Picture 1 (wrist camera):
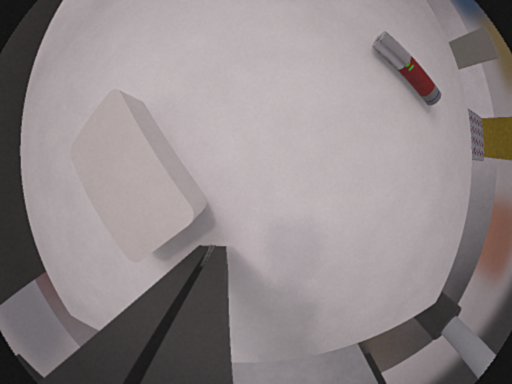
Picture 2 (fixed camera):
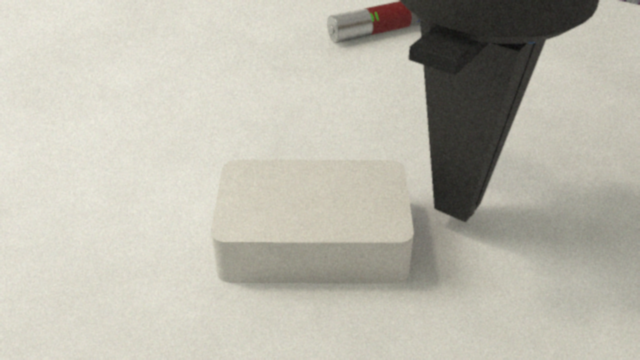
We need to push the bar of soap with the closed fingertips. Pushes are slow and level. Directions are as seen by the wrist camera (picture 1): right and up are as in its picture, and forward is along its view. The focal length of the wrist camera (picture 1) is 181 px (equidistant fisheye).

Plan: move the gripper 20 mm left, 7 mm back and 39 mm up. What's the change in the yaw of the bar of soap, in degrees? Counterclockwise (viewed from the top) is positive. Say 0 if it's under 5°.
17

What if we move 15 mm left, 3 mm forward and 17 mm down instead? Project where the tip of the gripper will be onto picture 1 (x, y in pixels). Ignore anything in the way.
(193, 277)

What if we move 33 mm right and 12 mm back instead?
(273, 266)
